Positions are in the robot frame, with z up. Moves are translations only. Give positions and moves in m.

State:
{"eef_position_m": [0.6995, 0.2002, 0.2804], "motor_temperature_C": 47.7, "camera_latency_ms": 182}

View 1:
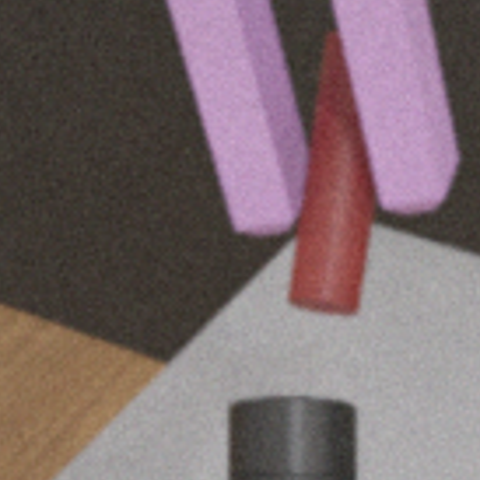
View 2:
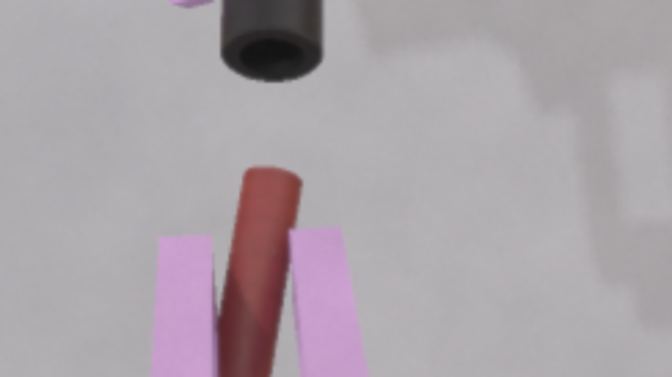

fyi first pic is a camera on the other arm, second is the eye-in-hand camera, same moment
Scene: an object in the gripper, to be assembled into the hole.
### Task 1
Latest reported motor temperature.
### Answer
47.7 C

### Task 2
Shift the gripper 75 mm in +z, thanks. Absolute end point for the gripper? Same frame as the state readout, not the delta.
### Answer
[0.6995, 0.2002, 0.3554]
